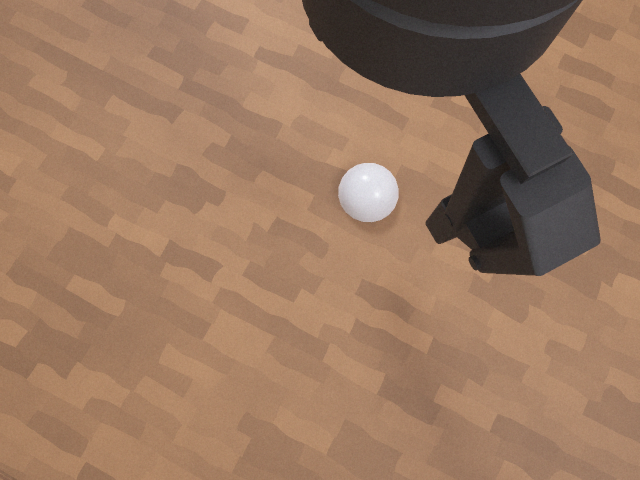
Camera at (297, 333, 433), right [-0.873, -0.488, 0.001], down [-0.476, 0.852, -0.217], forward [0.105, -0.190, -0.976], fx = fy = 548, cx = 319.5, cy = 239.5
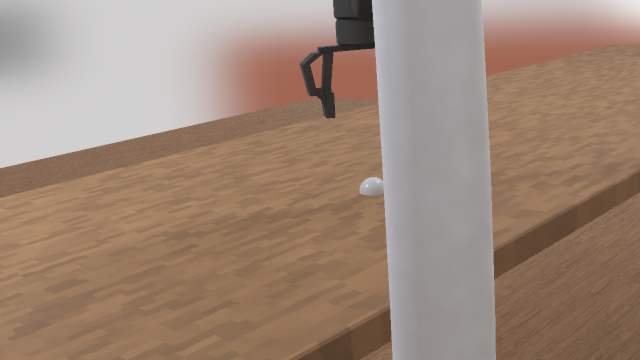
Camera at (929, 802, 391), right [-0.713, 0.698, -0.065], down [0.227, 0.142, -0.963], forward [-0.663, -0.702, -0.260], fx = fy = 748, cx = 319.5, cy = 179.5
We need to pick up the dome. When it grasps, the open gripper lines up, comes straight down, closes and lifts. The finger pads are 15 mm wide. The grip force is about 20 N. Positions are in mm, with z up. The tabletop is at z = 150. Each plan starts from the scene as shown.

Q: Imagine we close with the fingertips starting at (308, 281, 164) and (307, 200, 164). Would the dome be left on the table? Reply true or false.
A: true

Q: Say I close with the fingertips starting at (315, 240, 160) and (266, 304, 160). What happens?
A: A finger hits the dome on the way in.
